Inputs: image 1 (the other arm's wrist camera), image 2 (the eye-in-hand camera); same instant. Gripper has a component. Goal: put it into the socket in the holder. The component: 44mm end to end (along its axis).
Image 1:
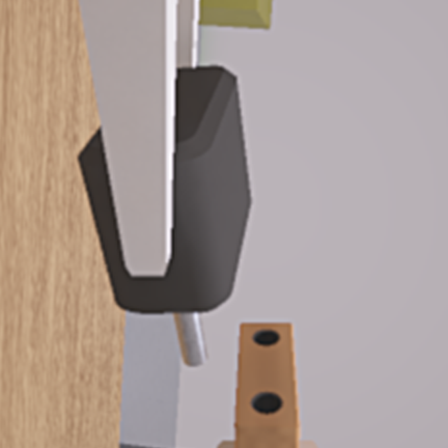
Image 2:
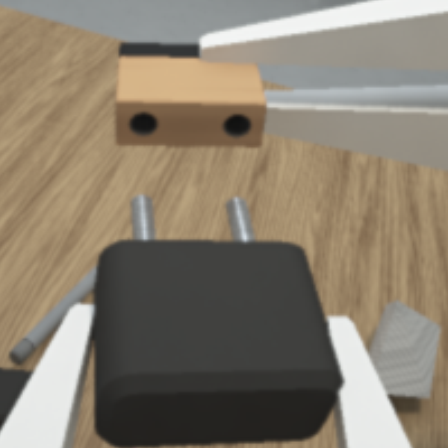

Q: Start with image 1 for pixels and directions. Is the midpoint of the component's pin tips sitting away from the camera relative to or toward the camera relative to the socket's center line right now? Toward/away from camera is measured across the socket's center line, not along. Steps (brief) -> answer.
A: Image 1: tip at (204, 324), socket at (266, 367)
Image 2: tip at (189, 202), socket at (190, 125)
Let g be the gap along the axis, d the offset away from image 1's camera, and s the offset to the right in image 1
s ≈ -11.4 mm
In image 1 it looks 7.9 mm out along the axis: 0.77 g + 0.64 d + 0.04 s = 7.9
In image 2 it looks -1.6 mm across the axis (right is positive): -1.0 d + 0.07 s = -1.6
Solving: g = 10.2 mm, d = 0.8 mm
Final answer: away

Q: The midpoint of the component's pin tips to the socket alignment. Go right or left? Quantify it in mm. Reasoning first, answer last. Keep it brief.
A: Tip at (204, 324), socket at (266, 367)
Gap along the axis ≈ 10.1 mm
Pushed straight in, it lands at (207, 367)
Its miss has a component of 59.3 px left
Scale that way ≈ 5.2 px/mm
Offset = 59.3 / 5.2 = 11.4 mm
Final answer: 11.4 mm right

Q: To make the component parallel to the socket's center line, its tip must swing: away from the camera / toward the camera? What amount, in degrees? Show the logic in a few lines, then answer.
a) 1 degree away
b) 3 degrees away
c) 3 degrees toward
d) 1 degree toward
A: If it were straight, the component would be seen about 54° from end-on
It's seen about 51° from end-on
Its rear end leans 54 - 51 = 3° toward the camera, so its tip points away from the camera
Final answer: c

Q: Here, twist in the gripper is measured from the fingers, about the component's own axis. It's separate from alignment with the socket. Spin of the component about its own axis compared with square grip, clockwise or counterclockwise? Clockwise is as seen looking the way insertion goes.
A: clockwise

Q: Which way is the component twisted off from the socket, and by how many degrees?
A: Clockwise, 5°

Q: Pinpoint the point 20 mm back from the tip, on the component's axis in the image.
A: (188, 233)

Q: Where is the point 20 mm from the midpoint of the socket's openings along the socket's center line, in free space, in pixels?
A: (265, 278)

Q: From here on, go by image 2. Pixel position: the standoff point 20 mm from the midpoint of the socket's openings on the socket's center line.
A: (196, 190)

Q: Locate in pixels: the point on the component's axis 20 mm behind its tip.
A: (201, 286)

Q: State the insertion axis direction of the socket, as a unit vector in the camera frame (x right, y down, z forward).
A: [-0.06, -0.49, 0.87]

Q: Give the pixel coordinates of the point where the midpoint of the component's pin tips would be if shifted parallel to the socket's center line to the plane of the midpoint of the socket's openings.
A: (186, 169)

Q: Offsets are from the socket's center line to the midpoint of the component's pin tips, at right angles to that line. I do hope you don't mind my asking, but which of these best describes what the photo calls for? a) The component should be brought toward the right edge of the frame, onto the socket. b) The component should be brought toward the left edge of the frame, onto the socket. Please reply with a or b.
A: a

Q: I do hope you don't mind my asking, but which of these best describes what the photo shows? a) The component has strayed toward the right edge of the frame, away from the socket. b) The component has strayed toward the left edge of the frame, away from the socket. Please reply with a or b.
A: b
